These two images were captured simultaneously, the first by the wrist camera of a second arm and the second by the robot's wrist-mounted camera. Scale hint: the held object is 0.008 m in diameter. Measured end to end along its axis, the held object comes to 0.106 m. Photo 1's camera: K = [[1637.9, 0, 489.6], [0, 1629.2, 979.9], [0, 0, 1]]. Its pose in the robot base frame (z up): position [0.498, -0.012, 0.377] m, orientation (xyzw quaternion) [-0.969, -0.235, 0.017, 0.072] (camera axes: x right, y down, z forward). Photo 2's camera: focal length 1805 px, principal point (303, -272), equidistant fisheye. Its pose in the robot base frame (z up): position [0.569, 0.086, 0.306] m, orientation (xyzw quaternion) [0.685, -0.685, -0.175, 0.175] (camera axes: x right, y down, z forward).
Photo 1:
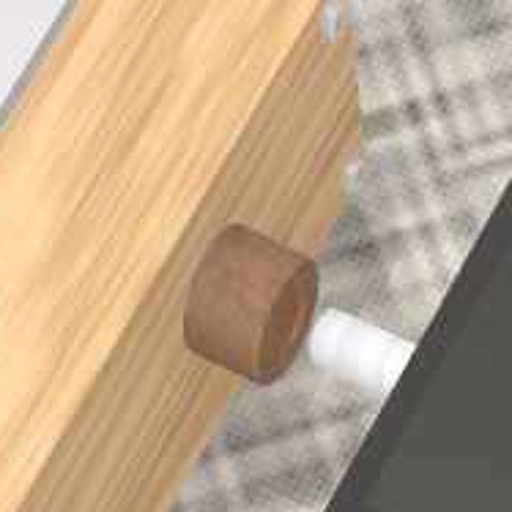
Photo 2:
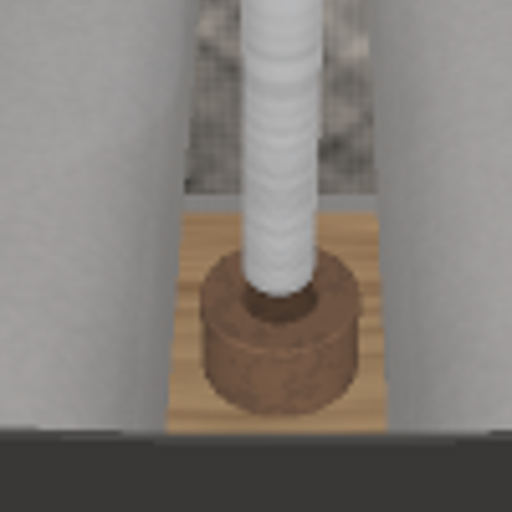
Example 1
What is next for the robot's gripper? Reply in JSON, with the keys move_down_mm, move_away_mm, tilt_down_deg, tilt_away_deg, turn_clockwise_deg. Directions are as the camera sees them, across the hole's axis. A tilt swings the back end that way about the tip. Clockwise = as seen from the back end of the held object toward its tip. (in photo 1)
{"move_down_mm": 0.6, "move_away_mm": 1.1, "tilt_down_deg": 1, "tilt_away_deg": 6, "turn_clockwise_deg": 0}
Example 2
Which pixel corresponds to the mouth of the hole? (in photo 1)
(288, 323)
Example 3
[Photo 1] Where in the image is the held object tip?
(324, 336)
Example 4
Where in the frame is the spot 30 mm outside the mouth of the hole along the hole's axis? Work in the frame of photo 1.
(475, 413)
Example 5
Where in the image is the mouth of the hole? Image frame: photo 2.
(279, 293)
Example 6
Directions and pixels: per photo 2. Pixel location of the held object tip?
(278, 266)
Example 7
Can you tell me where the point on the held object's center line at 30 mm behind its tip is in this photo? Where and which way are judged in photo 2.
(281, 83)
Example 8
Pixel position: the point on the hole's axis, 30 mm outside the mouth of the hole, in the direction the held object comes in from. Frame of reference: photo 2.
(277, 99)
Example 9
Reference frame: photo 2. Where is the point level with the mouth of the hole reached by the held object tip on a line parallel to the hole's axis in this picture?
(278, 301)
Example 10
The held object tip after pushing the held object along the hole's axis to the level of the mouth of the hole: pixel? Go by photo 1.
(287, 318)
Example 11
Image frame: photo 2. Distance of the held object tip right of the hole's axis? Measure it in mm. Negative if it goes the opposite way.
0
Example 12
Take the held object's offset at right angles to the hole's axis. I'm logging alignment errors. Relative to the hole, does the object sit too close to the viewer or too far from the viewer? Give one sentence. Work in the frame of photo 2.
It sits too close to the viewer.
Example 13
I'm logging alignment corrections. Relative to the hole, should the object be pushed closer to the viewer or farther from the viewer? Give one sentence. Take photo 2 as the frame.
It should be pushed farther from the viewer.
